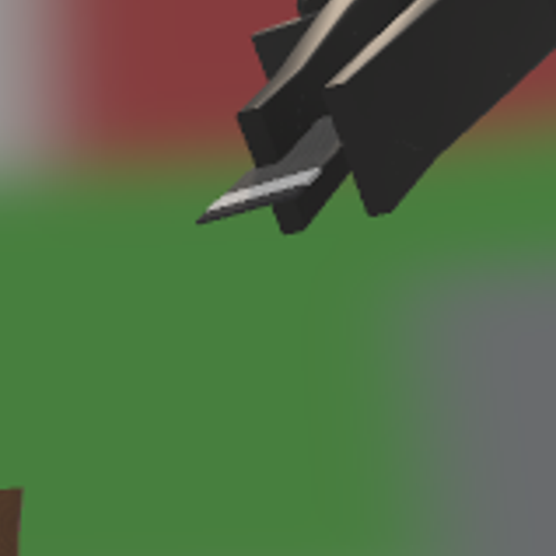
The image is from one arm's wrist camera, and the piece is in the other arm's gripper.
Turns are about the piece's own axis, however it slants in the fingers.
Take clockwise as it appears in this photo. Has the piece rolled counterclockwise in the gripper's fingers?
yes
